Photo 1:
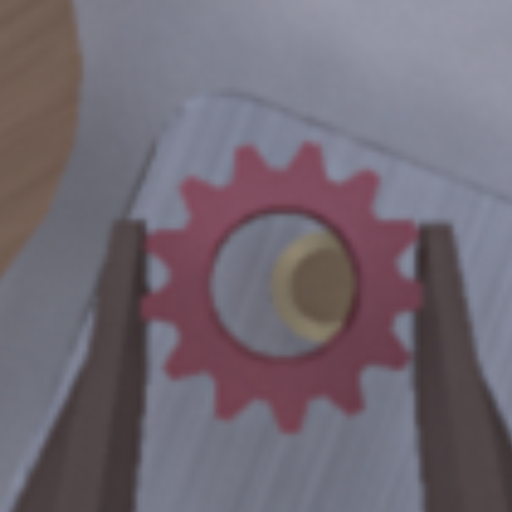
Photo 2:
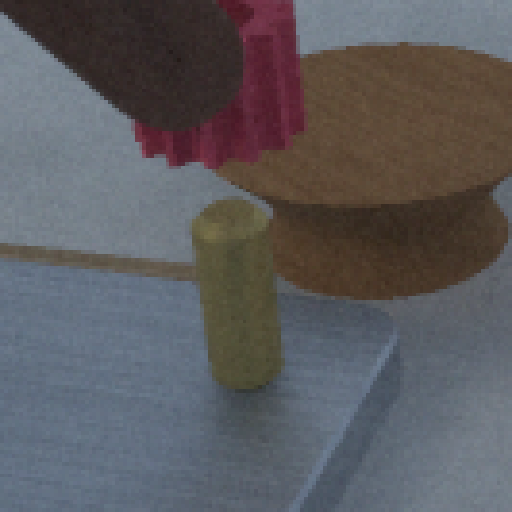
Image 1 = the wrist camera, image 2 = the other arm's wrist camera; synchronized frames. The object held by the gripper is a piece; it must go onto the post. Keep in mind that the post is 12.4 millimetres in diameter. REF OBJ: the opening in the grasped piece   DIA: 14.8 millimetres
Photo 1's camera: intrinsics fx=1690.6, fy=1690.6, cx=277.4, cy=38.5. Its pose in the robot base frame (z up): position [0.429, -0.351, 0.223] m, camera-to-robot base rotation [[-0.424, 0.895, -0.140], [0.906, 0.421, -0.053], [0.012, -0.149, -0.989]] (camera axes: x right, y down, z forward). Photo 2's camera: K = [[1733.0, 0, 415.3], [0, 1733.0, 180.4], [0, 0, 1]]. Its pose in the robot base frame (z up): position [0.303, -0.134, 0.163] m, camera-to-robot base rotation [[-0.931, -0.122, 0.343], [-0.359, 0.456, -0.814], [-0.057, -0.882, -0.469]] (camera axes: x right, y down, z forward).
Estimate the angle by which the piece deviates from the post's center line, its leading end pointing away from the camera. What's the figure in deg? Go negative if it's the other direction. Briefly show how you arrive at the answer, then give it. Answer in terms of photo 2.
Leading end at [221, 130]
10 mm back along its center line: [214, 72]
If it were straight, that would be at [214, 72]
The difference has a component of 0.3 px away from the camera
At about 2.6 px/mm, that's 0.3 / 2.6 = 0.1 mm
Its back end leans asin(0.1 / 10) = 1° that way, so its leading end points towards the camera
Final answer: -1
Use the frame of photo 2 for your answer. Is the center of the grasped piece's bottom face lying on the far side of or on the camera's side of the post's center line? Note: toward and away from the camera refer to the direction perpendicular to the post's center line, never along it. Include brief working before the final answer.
Leading end at [221, 130], post at [228, 211]
Gap along the axis ≈ 11.8 mm
Pushed straight on, it lands at [229, 195]
Its miss has a component of 15.0 px away from the camera
Scale that way ≈ 2.95 px/mm
Offset = 15.0 / 2.95 = 5.1 mm
Final answer: Far side
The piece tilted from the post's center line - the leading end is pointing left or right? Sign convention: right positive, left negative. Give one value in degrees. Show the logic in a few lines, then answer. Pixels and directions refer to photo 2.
Leading end at [221, 130]
10 mm back along its center line: [214, 72]
If it were straight, that would be at [214, 72]
The difference has a component of 0.5 px left
At about 6.47 px/mm, that's 0.5 / 6.47 = 0.1 mm
Its back end leans asin(0.1 / 10) = 1° that way, so its leading end points right
Final answer: 1
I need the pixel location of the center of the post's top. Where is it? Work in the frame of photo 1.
[327, 286]
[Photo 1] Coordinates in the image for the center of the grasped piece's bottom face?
[282, 284]
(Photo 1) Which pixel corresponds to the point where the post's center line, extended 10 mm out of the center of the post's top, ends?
[330, 285]
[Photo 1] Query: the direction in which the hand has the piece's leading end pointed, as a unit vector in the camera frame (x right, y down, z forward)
[0.00, 0.14, 0.99]
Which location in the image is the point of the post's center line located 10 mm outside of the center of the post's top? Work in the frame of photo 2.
[221, 155]
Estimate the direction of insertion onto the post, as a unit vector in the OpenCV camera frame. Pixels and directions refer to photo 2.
[0.06, 0.88, 0.47]
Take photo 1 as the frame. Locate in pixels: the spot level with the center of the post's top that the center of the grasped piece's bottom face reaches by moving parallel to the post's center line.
[281, 285]
